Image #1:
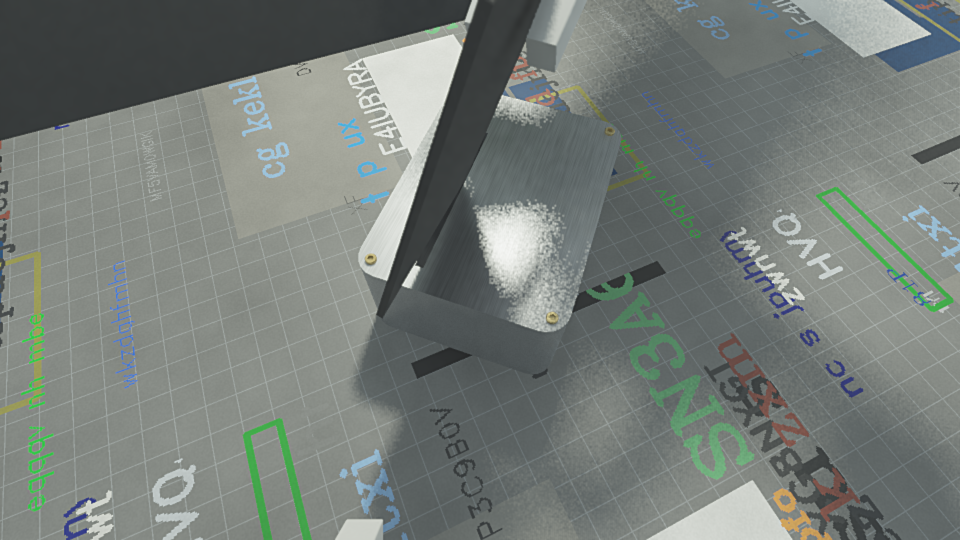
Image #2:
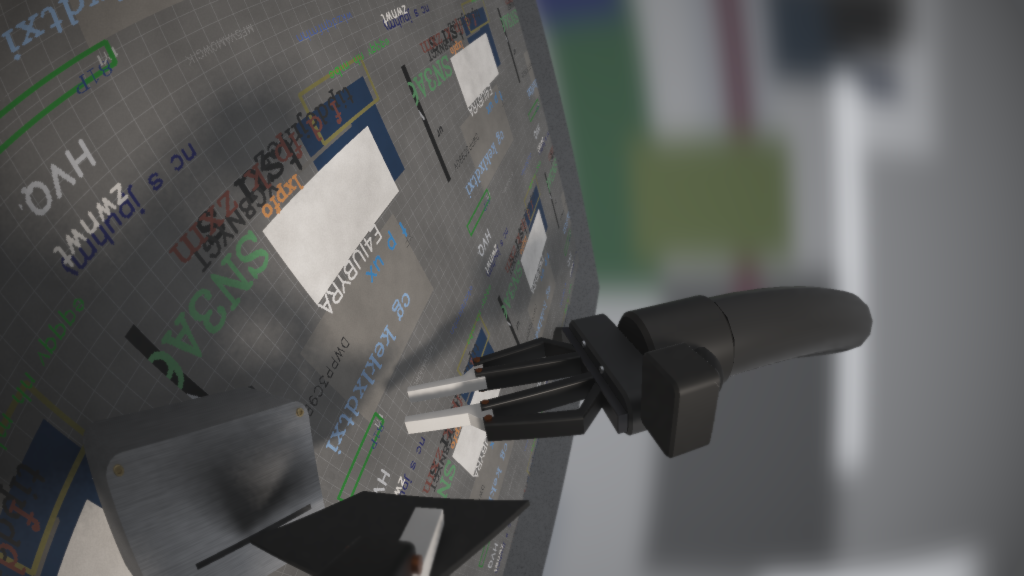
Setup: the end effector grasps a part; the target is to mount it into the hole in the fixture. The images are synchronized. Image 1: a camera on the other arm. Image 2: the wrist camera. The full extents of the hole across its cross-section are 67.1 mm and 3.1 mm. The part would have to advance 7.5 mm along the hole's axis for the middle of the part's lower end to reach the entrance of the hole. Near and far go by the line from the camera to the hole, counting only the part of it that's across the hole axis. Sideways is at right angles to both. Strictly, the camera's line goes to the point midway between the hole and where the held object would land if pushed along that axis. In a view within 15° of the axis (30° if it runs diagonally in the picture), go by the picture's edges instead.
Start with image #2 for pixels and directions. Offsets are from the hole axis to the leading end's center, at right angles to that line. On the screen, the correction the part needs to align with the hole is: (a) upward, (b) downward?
(b) downward
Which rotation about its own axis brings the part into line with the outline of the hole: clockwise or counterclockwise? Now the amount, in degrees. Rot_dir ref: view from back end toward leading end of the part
Counterclockwise, 2°
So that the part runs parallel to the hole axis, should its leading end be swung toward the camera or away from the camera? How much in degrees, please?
Toward, 17°
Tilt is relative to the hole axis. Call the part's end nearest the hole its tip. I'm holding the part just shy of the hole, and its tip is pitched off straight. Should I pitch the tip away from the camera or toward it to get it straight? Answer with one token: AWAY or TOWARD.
TOWARD
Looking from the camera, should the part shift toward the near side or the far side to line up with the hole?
Near side
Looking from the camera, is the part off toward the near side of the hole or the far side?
Far side
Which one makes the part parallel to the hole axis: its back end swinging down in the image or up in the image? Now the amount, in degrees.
Down, 4°
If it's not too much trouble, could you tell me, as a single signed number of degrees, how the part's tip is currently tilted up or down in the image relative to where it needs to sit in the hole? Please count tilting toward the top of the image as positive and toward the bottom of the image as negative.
-4°
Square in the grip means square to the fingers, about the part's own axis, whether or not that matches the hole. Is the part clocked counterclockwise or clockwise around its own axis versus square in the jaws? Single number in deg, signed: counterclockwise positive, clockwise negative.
1
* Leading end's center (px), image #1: x=426, y=238
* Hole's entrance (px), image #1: x=454, y=193
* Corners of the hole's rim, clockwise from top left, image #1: x=481, y=131, x=488, y=133, x=423, y=268, x=414, y=265
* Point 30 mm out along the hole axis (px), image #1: x=451, y=133
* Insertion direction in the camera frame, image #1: [-0.01, 0.50, 0.87]
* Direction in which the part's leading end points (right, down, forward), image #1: [-0.31, 0.51, 0.80]
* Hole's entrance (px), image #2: x=257, y=535
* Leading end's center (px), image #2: x=311, y=516
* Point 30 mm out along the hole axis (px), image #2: x=303, y=562
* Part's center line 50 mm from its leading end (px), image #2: x=378, y=532
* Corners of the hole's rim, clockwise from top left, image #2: x=195, y=564, x=310, y=503, x=311, y=508, x=197, y=570
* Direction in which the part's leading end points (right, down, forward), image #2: [-0.84, 0.27, 0.48]
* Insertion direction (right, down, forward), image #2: [-0.94, 0.01, 0.35]
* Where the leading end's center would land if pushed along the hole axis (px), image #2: x=300, y=511
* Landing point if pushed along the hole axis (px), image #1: x=427, y=250
